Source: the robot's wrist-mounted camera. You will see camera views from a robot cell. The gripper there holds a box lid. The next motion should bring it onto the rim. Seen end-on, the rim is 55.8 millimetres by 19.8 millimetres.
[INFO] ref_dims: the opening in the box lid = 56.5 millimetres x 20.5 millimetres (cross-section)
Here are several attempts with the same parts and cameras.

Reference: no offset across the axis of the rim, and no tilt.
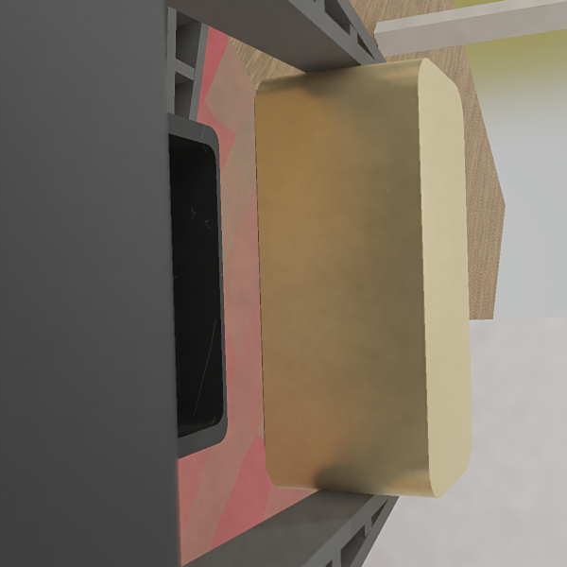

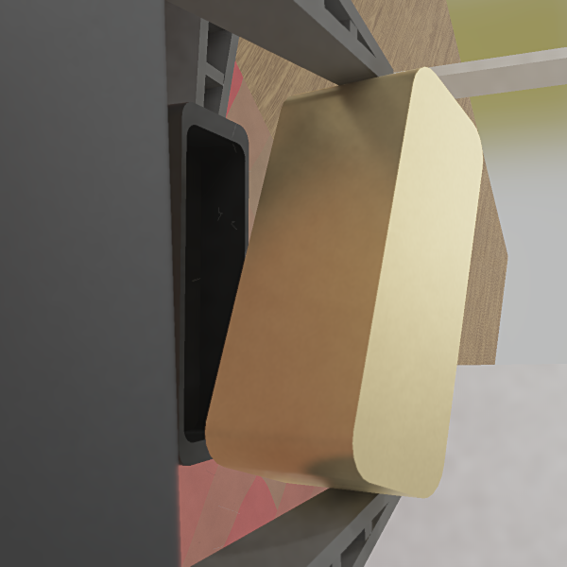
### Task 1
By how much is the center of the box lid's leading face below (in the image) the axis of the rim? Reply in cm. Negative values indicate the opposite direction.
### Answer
0.04
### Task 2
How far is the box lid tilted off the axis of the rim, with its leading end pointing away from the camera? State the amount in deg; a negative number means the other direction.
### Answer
12
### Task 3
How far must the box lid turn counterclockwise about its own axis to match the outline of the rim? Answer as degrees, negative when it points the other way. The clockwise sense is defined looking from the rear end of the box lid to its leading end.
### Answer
19
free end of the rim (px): (216, 283)
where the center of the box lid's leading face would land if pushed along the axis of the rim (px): (230, 286)
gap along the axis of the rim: 1.19 cm

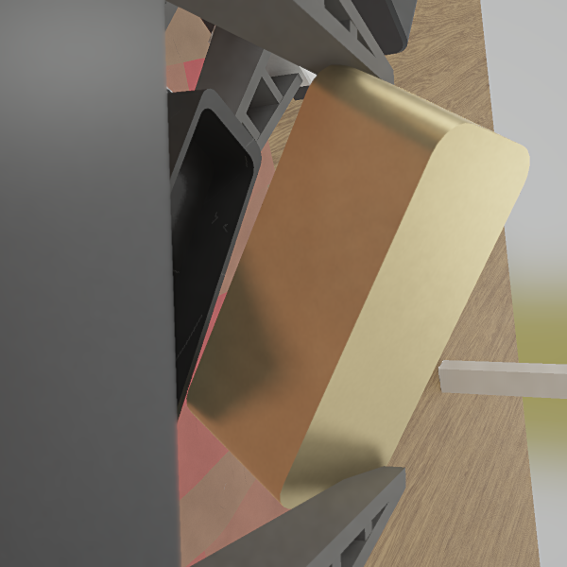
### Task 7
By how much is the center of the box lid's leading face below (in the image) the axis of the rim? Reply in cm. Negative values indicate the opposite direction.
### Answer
-0.06
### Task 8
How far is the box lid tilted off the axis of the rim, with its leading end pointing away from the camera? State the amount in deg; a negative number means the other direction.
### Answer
16
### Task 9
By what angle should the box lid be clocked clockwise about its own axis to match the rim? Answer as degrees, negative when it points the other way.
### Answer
28
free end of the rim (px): (189, 257)
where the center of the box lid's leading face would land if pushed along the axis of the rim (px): (221, 253)
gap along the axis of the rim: 1.57 cm

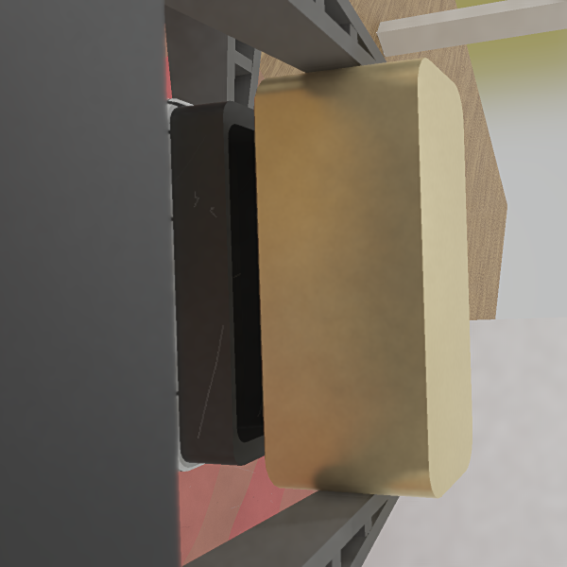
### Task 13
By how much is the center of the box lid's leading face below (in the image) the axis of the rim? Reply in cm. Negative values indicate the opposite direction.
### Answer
0.01
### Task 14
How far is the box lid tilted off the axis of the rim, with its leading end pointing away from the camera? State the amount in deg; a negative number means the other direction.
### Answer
0
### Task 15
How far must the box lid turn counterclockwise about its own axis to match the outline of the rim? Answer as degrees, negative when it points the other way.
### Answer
0
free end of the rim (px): (261, 282)
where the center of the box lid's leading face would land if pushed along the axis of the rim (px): (260, 283)
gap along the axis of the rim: 0.67 cm

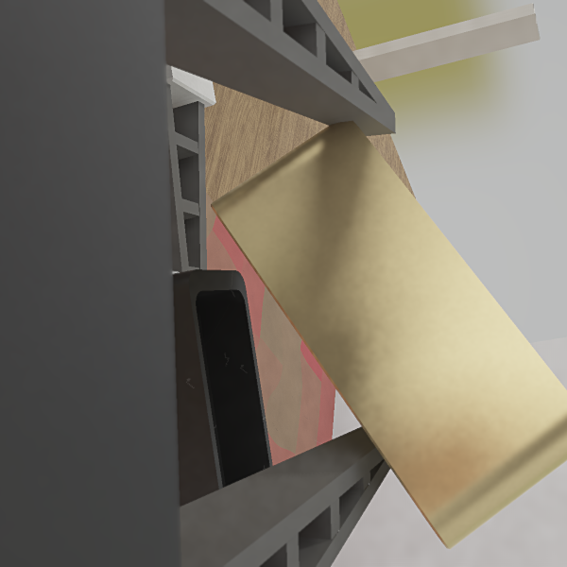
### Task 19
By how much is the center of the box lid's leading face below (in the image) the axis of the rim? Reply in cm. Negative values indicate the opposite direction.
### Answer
-0.83
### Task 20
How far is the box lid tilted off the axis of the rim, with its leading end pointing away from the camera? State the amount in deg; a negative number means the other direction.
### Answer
-17
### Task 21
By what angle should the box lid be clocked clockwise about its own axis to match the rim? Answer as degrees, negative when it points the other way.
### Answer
-12
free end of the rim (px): (242, 439)
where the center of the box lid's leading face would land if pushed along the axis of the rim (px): (222, 389)
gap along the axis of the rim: 1.78 cm
